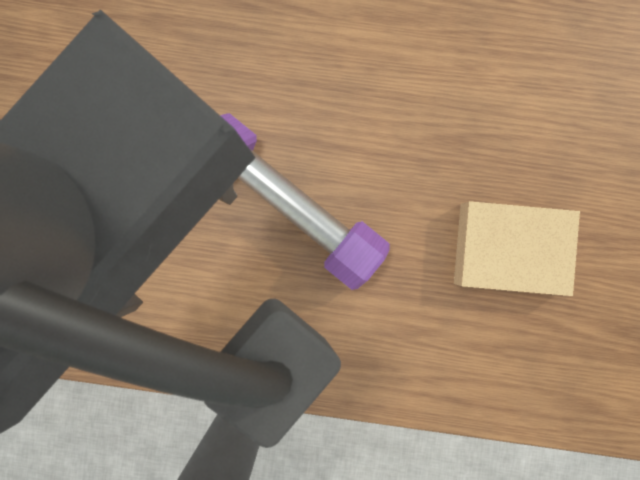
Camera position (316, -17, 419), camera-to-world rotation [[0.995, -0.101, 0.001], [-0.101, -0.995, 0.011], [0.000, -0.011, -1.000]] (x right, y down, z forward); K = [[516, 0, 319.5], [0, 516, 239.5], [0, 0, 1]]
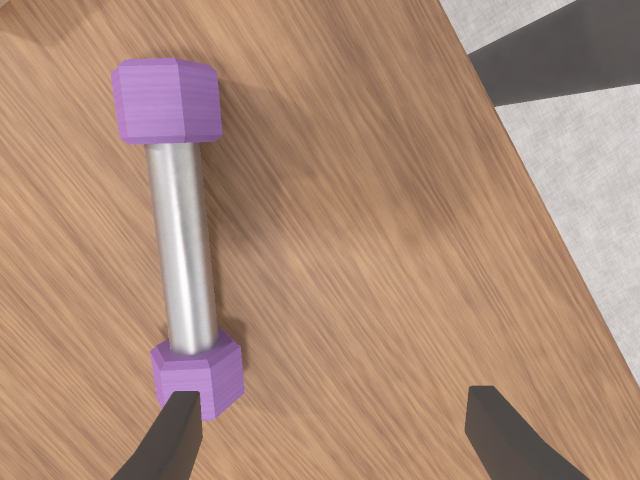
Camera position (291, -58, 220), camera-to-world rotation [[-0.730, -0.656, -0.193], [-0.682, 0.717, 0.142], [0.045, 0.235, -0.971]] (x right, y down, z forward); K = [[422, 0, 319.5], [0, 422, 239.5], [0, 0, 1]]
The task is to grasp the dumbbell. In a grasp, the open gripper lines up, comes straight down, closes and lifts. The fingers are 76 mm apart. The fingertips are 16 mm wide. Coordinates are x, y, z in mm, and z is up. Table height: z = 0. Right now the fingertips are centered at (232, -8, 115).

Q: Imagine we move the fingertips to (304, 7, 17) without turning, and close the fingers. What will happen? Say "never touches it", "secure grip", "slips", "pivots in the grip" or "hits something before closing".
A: secure grip

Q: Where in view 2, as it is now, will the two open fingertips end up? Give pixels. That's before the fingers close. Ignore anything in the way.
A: (110, 219) and (270, 219)

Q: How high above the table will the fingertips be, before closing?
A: 17 mm

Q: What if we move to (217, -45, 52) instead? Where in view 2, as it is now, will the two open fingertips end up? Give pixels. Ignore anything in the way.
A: (321, 284) and (498, 283)

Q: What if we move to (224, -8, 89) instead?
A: (237, 383) and (455, 379)

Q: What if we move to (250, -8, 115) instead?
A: (149, 377) and (423, 372)

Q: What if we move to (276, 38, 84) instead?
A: (36, 375) and (257, 371)

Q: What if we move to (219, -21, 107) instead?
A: (269, 398) and (515, 393)

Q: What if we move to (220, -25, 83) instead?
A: (278, 346) and (488, 343)
